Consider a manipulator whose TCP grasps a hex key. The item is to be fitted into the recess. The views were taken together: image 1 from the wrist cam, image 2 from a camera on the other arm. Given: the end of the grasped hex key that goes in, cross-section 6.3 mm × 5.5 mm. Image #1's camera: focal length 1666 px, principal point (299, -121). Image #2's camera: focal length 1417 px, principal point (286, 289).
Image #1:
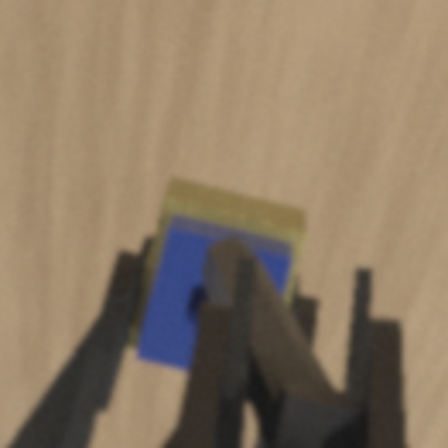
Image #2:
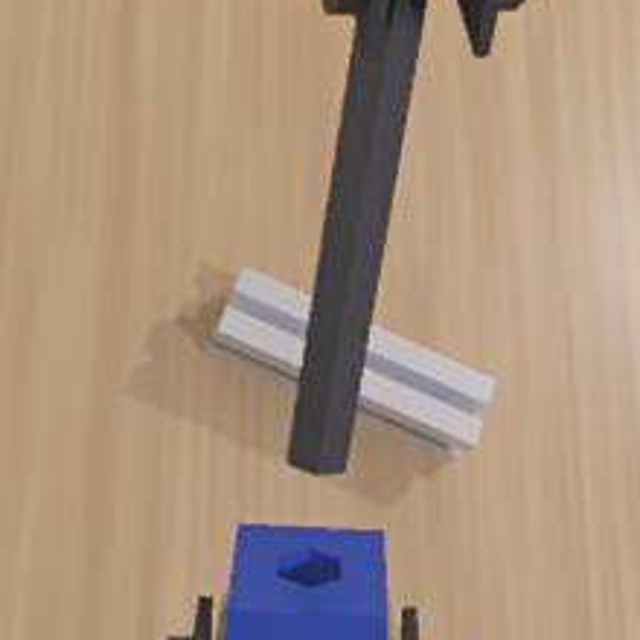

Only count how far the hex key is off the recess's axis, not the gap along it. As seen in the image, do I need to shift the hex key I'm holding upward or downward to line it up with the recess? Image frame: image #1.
downward
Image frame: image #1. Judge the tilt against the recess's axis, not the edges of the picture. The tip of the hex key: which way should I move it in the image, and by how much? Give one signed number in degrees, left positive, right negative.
-7°
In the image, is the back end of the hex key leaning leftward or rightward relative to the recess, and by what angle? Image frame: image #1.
Rightward, 7°
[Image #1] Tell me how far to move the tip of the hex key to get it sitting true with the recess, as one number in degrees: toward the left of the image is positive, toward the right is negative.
-7°
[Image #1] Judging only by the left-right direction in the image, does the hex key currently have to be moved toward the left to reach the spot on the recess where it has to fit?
Yes
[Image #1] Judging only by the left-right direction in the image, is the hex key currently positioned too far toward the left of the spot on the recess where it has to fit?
No
